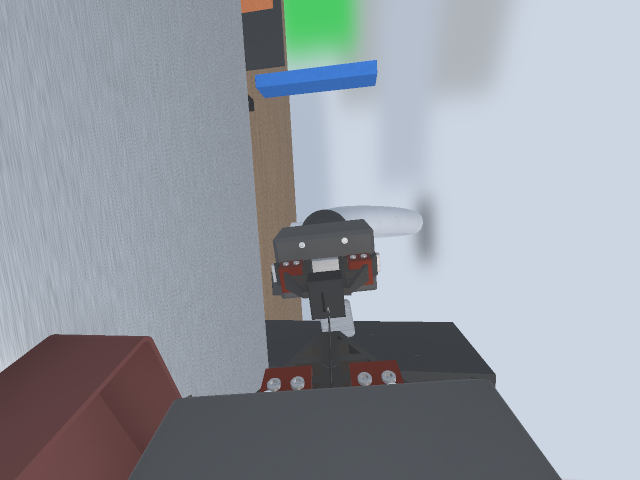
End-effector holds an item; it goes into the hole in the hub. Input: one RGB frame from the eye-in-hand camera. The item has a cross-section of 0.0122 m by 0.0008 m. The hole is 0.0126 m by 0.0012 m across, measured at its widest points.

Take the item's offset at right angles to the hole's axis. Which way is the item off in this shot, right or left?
It's off to the right.

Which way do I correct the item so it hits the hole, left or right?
left

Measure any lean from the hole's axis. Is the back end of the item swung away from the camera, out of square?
No

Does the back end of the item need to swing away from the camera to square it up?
Yes
